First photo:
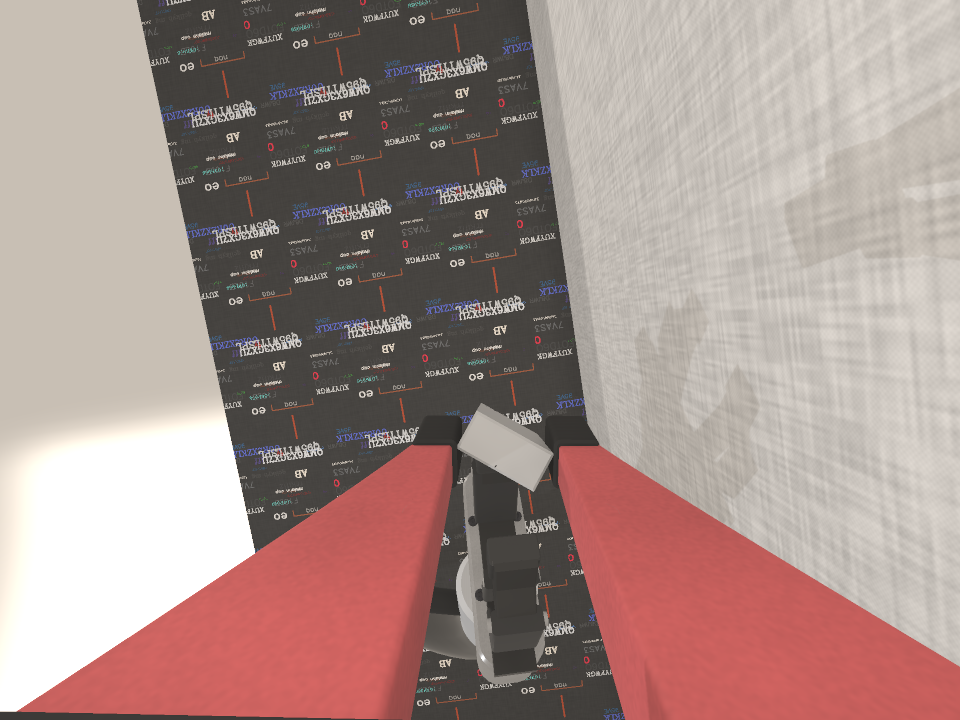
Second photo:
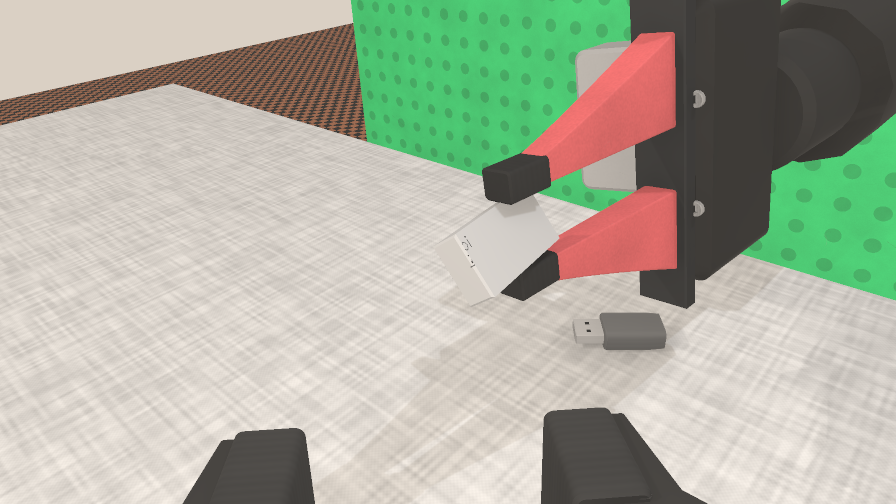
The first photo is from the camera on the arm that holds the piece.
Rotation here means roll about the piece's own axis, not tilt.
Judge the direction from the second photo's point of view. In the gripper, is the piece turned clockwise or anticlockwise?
Anticlockwise

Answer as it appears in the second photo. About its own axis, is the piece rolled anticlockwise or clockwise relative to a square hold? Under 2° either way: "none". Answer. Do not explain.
Anticlockwise

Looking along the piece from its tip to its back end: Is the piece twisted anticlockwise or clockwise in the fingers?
Anticlockwise

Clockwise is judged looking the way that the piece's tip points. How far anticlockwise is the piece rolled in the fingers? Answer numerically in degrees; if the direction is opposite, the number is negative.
-29
